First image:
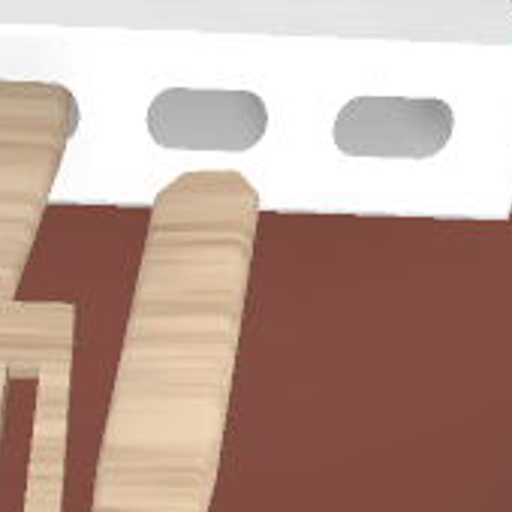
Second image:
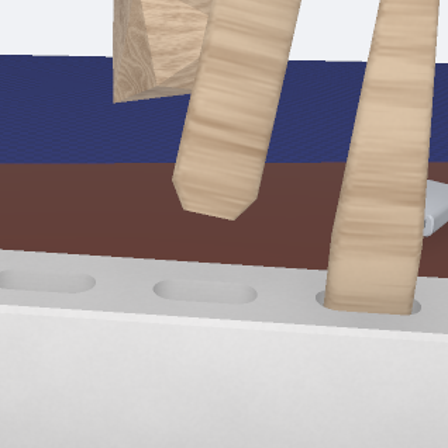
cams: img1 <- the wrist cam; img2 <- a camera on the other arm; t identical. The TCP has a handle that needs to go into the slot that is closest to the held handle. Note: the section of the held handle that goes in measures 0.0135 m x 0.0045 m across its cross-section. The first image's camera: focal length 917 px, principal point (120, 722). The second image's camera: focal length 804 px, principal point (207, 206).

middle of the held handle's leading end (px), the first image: (210, 179)
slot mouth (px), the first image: (206, 120)
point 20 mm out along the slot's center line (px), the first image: (217, 176)
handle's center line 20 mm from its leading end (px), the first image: (188, 297)
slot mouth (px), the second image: (205, 291)
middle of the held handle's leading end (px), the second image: (208, 214)
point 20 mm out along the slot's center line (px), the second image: (212, 168)
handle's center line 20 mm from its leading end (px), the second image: (237, 87)
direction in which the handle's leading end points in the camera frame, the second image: [-0.22, 0.98, 0.02]
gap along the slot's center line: 11.4 mm
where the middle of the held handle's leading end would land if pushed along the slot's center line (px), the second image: (205, 281)
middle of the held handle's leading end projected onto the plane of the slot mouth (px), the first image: (205, 148)
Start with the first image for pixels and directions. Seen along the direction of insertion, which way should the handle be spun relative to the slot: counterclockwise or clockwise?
It should be spun clockwise.
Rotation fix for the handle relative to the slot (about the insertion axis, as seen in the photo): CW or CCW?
CW
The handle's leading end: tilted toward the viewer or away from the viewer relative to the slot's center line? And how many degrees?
17 degrees toward
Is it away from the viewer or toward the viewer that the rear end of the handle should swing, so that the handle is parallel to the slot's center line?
toward
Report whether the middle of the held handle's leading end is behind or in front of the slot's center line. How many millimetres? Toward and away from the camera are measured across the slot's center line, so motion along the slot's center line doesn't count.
3.2 mm behind
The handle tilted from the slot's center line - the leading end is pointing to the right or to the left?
right
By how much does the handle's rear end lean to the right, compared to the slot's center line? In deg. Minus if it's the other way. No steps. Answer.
-14
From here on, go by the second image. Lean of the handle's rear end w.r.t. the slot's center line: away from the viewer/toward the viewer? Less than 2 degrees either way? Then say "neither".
away
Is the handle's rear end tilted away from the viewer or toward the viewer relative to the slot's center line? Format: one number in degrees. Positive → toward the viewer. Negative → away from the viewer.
-20
